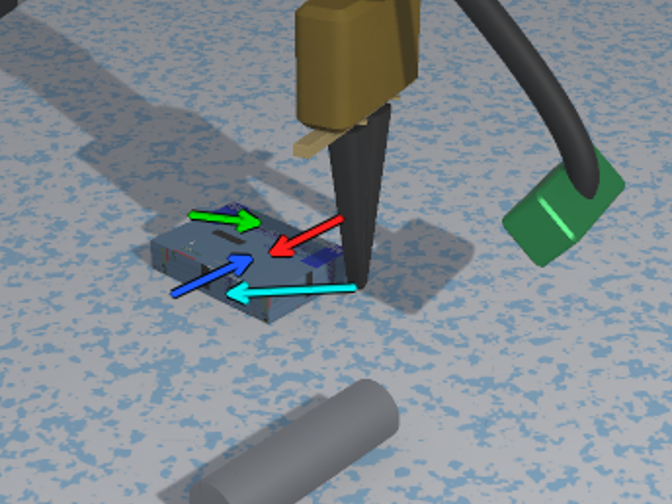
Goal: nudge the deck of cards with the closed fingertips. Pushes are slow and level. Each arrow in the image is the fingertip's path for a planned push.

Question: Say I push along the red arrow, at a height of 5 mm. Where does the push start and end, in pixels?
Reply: From [340, 218] to [273, 252]

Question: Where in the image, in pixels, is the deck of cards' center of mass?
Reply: [250, 259]

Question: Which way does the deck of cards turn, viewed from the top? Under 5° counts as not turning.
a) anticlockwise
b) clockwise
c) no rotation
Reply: c
